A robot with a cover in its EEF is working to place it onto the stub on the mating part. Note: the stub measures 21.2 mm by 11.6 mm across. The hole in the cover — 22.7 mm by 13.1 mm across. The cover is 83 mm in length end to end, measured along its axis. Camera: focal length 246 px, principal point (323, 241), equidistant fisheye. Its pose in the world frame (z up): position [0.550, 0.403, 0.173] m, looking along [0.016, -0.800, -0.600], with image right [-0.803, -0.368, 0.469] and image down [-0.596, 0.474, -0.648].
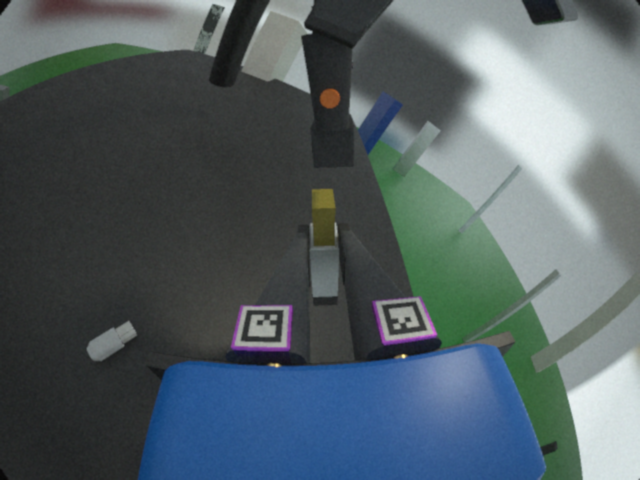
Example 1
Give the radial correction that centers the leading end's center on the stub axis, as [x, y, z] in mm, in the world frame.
[3.7, 4.7, -2.7]

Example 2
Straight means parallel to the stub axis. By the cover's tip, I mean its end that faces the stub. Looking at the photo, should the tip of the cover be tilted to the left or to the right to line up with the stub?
To the left.

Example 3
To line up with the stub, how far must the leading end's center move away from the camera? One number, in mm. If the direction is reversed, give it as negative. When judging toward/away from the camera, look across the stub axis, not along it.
-2.8

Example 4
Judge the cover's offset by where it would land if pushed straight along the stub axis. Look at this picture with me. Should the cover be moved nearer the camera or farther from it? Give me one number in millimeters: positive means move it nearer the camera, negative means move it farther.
+2.8 mm

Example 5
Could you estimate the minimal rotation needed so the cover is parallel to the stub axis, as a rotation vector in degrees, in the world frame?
[3, -1, -1]

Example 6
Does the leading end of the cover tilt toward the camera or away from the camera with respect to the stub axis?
Away

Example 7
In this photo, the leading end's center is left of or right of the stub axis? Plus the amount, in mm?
Right, 5.9 mm

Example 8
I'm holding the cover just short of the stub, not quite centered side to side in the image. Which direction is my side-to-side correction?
Leftward.

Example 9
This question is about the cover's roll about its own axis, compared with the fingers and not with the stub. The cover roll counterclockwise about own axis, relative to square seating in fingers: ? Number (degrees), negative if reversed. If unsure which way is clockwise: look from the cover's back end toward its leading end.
-5

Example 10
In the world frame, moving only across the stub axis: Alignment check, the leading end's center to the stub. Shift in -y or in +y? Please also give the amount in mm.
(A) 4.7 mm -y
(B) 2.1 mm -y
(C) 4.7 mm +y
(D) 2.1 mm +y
C

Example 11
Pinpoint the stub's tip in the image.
(322, 197)

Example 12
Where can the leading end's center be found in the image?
(334, 156)

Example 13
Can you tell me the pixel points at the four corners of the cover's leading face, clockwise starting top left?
(317, 148), (351, 147), (354, 167), (313, 168)

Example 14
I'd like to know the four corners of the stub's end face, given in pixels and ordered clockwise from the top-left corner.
(312, 189), (332, 188), (335, 207), (311, 208)

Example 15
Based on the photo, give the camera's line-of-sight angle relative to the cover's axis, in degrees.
69°

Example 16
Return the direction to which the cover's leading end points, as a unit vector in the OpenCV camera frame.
[0.06, 0.76, 0.65]

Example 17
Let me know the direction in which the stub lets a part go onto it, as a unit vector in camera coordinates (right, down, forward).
[0.02, 0.78, 0.62]

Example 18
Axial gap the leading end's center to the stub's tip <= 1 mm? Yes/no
No

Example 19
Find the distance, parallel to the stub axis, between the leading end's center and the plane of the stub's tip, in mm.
22.2 mm

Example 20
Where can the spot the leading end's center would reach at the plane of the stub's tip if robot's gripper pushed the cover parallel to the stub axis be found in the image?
(333, 195)

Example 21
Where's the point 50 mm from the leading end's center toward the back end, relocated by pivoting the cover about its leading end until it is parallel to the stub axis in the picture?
(333, 55)
